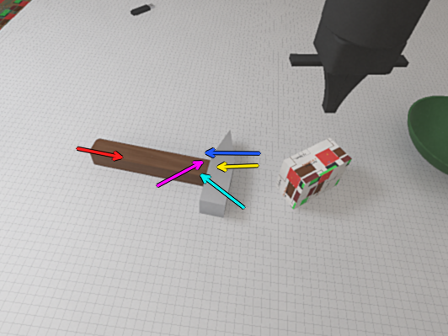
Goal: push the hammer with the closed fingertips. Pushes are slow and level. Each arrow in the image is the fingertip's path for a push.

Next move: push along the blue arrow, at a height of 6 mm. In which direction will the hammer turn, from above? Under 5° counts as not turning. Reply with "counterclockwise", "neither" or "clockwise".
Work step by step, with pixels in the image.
The push goes from (258, 153) to (206, 152).
In the image, it goes mostly left.
The center of mass is at (213, 175).
The push's line passes above the center of mass.
Pushing left, above the center of mass, turns it counterclockwise.
Answer: counterclockwise
